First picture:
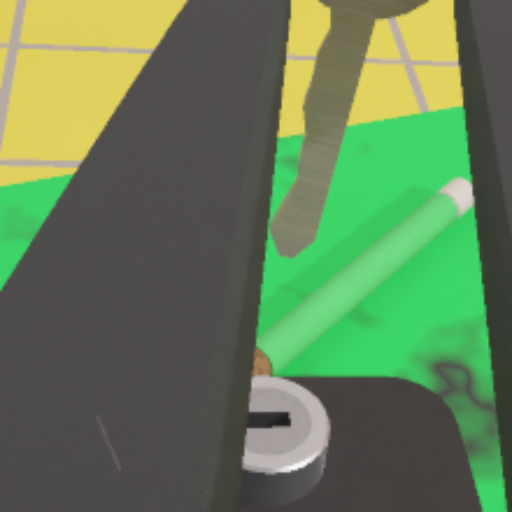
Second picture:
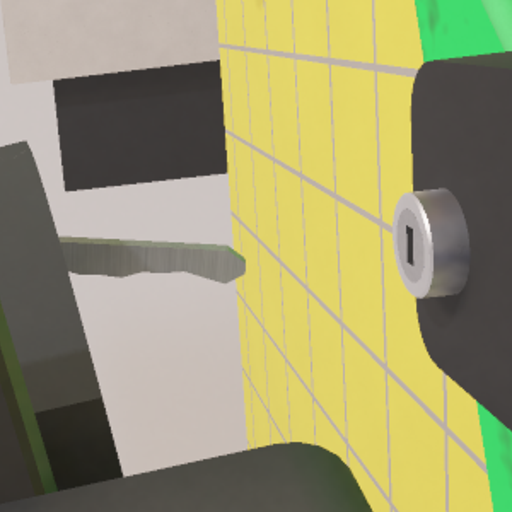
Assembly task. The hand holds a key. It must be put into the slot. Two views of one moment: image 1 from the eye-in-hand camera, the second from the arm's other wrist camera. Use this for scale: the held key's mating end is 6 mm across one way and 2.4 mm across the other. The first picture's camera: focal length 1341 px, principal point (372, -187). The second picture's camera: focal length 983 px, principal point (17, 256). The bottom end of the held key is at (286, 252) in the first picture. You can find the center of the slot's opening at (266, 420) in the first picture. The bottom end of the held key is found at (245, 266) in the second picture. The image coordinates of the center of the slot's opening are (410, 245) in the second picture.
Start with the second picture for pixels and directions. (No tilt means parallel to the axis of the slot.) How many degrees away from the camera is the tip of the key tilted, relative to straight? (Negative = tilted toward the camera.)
-4.4°

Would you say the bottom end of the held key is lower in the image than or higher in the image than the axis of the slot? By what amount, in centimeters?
0.0 cm
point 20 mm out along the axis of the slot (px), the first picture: (284, 295)
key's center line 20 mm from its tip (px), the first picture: (325, 108)
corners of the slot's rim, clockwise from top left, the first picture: (242, 412), (289, 412), (291, 427), (244, 428)
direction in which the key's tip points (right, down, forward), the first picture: [-0.26, 0.95, 0.17]
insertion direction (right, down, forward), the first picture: [-0.14, 0.94, 0.31]
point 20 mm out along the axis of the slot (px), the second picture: (284, 259)
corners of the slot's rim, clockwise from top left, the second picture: (406, 224), (412, 228), (413, 266), (407, 262)
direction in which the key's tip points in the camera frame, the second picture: [0.99, 0.06, -0.13]
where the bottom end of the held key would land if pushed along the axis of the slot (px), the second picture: (409, 248)
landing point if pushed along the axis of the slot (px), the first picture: (262, 417)

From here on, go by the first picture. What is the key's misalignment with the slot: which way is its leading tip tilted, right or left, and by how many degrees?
Left, 6.7 degrees

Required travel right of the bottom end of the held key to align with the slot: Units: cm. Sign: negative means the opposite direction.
0.1
